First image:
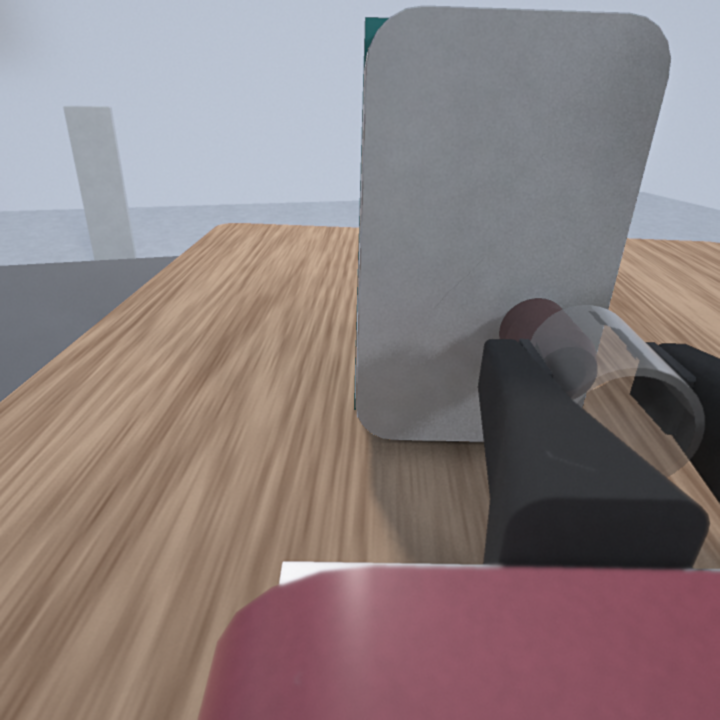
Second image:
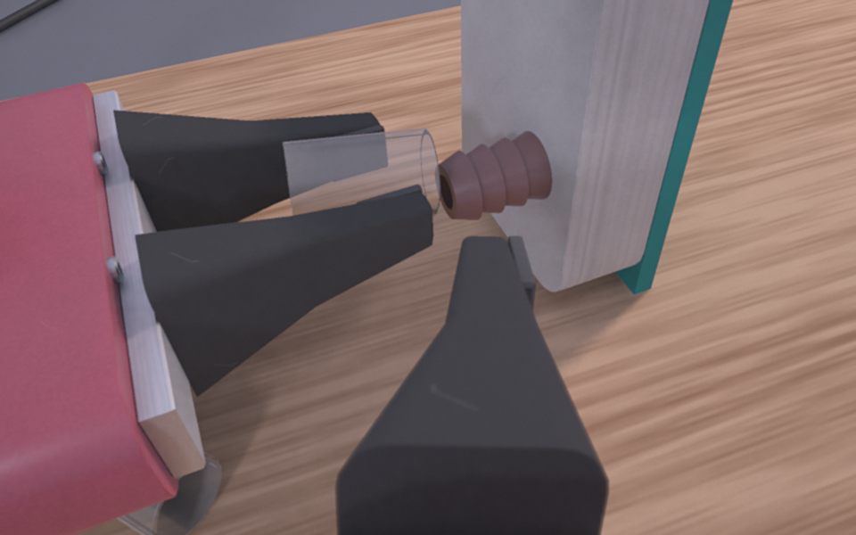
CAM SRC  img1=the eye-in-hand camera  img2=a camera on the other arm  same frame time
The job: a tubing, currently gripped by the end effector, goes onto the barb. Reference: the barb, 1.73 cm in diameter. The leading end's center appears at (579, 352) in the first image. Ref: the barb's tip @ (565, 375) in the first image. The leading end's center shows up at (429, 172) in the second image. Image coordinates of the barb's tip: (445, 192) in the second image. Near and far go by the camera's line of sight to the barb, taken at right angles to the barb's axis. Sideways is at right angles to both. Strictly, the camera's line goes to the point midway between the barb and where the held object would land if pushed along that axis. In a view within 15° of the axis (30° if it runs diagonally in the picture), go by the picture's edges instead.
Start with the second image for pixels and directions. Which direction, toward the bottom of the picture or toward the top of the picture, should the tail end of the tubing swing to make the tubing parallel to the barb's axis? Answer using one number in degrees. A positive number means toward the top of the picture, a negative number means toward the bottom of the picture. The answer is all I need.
-10

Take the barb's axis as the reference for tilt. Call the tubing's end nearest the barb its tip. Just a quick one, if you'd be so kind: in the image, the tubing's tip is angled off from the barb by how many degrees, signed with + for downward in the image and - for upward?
+10°

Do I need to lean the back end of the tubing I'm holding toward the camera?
Yes.

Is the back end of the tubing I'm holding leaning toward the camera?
No.

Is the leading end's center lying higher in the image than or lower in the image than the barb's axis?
higher

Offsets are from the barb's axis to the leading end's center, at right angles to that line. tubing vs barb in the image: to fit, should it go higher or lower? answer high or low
low

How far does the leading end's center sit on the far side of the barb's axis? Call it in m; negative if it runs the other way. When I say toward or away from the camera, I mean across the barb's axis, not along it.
-0.005
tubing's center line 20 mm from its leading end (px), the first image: (606, 395)
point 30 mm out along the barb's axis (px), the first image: (629, 463)
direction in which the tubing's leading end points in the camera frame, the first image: [0.15, -0.37, 0.92]
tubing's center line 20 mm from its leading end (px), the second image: (343, 182)
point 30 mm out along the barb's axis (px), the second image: (324, 228)
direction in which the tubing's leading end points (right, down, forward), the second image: [0.97, -0.13, 0.19]
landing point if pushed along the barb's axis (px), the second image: (445, 168)
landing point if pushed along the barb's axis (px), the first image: (572, 344)

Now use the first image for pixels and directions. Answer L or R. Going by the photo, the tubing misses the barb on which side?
R

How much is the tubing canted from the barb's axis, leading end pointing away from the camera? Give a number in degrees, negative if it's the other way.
10
